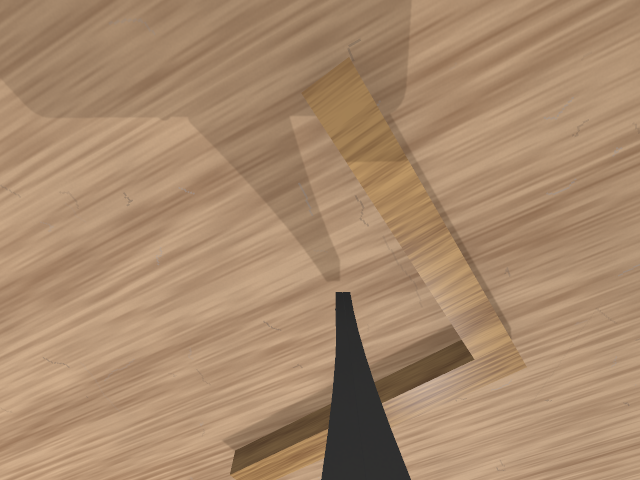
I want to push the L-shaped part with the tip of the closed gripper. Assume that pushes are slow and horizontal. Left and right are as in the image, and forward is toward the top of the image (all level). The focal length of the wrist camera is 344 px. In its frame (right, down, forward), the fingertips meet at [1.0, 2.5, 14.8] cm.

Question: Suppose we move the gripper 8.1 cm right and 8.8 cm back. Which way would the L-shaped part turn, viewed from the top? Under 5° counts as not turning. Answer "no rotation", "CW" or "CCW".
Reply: no rotation
